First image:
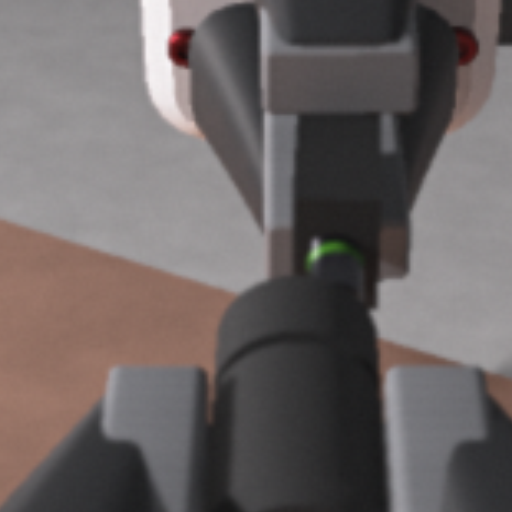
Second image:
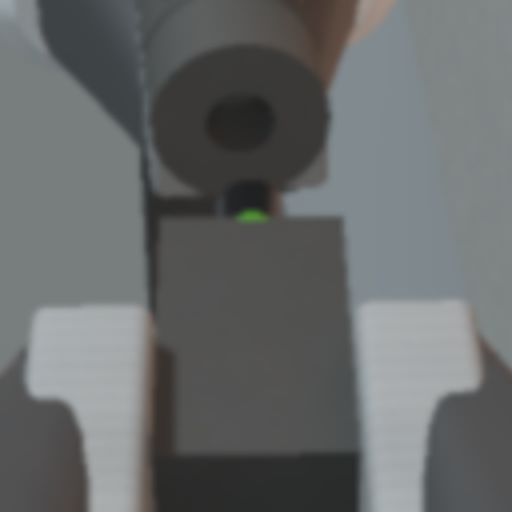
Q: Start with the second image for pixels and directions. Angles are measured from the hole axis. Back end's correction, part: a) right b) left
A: a

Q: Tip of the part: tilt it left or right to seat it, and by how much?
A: Left by 5°

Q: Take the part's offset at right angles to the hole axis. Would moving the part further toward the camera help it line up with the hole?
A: Yes
